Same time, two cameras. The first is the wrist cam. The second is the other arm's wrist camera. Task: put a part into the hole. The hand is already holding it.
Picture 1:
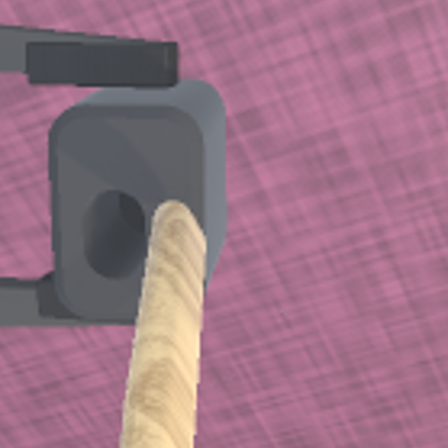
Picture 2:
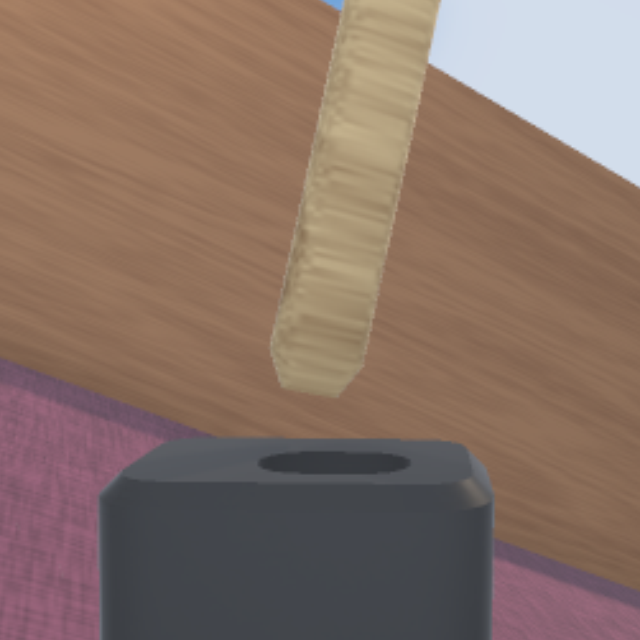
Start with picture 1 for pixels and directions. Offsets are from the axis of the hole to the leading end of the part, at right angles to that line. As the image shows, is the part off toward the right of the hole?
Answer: Yes
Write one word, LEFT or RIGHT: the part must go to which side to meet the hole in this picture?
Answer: LEFT
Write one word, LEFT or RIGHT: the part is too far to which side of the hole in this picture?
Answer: RIGHT
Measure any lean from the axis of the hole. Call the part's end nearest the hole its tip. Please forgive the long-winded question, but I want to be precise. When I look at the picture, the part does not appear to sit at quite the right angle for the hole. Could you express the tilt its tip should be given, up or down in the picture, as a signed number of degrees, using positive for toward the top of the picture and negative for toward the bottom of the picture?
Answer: -11.4°
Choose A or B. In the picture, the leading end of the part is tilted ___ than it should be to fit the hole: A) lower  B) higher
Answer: B
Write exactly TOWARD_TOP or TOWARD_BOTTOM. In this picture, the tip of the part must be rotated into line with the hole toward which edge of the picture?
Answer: TOWARD_BOTTOM
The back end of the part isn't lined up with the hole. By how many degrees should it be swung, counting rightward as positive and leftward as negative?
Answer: -4.5°
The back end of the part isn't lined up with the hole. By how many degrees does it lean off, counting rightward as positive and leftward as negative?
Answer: +4.5°
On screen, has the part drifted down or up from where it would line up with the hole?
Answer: Up
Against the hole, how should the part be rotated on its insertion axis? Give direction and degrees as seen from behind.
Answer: Clockwise 25.5°
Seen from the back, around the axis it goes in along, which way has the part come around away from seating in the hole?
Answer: Counterclockwise
